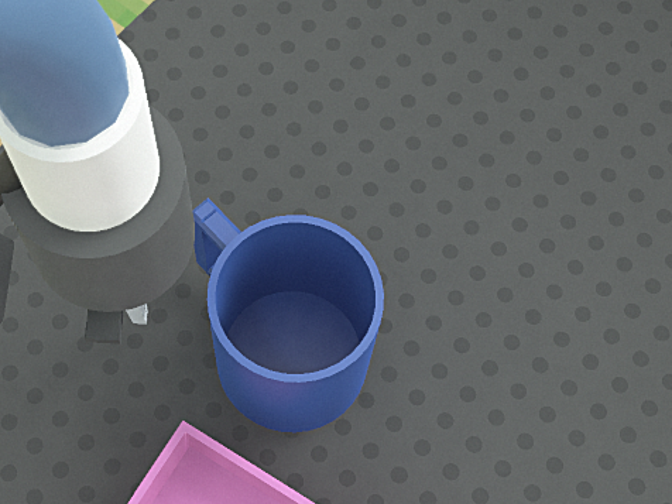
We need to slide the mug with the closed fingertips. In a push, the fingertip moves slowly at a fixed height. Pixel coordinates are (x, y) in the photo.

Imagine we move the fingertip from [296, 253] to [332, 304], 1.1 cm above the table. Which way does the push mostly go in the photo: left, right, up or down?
down

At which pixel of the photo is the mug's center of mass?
[284, 324]

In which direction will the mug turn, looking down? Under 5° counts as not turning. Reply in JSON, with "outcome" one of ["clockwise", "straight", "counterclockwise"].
{"outcome": "clockwise"}
